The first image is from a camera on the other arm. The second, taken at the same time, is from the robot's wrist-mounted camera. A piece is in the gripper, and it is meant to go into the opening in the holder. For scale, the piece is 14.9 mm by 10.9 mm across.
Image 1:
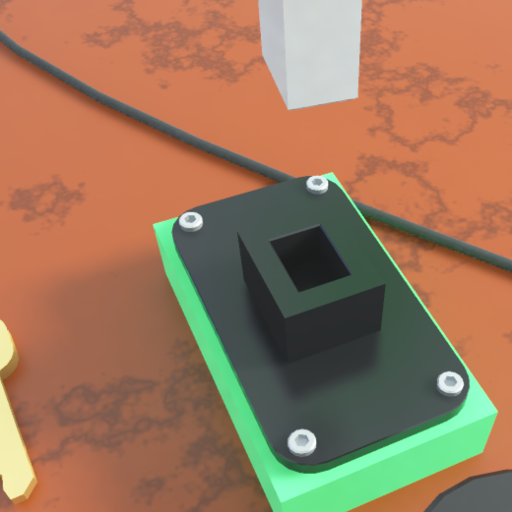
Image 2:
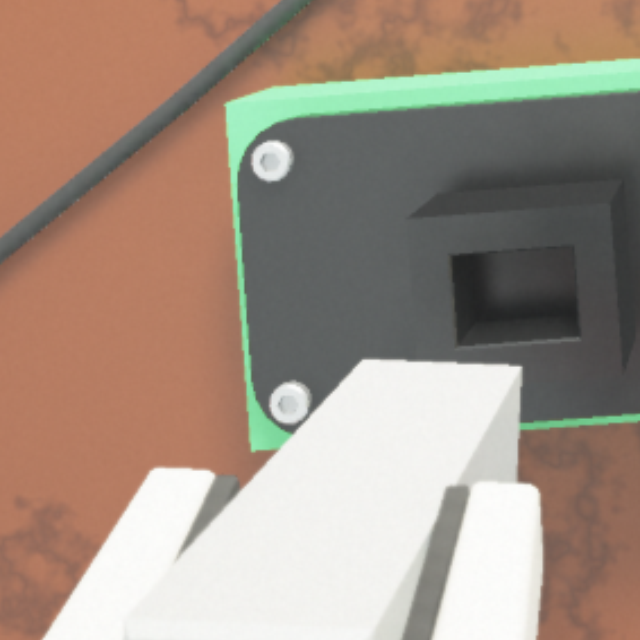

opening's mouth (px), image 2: [514, 297]
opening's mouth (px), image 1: [309, 256]
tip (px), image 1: [308, 80]
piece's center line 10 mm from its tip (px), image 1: [307, 17]
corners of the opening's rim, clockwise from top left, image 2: [450, 256], [571, 247], [578, 338], [457, 347]
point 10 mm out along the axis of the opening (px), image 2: [497, 322]
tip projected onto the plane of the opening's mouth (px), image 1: [312, 260]
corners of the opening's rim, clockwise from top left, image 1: [269, 240], [319, 224], [351, 273], [298, 291]
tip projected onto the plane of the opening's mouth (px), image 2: [522, 295]
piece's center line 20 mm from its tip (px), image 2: [378, 514]
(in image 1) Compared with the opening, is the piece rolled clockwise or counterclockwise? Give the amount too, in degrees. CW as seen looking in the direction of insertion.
7° clockwise
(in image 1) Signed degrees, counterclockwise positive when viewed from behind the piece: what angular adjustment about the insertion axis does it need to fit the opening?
+7
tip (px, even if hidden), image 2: [441, 418]
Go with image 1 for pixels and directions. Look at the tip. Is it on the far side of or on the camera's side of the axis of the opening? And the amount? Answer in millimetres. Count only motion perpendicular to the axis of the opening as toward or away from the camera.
0.9 mm to the camera's side
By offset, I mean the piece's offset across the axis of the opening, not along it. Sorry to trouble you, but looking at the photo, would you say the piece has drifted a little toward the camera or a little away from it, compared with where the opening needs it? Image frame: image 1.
toward
